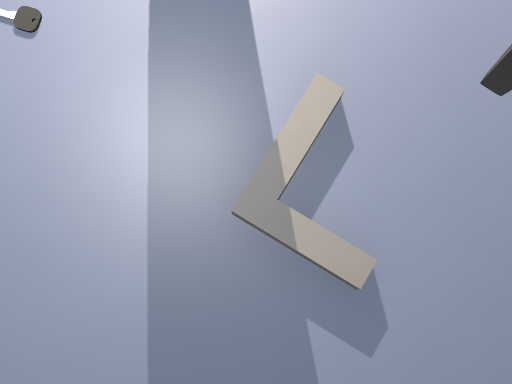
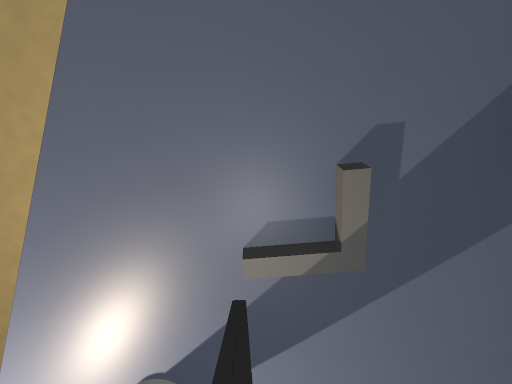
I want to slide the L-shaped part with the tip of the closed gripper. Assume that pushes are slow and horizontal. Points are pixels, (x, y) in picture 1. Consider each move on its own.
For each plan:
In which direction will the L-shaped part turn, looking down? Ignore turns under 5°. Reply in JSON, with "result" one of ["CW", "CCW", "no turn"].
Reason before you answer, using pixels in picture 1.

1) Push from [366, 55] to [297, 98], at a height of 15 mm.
Center of mass: [299, 189]
Looking along the push, its line passes 65 mm right of the center of mass.
Pushing on the right turns it counterclockwise.
Answer: {"result": "CCW"}

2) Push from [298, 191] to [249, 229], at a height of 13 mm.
Center of mass: [299, 189]
Looking along the push, its line passes 1 mm left of the center of mass.
That leaves almost no lever to turn it.
Answer: {"result": "no turn"}

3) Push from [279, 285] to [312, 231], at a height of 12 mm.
Center of mass: [299, 189]
Looking along the push, its line passes 26 mm right of the center of mass.
Pushing on the right turns it counterclockwise.
Answer: {"result": "CCW"}

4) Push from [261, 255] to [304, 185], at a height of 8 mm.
Center of mass: [299, 189]
Looking along the push, its line passes 2 mm right of the center of mass.
That leaves almost no lever to turn it.
Answer: {"result": "no turn"}

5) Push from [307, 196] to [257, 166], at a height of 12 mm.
Center of mass: [299, 189]
Looking along the push, its line passes 2 mm left of the center of mass.
That leaves almost no lever to turn it.
Answer: {"result": "no turn"}
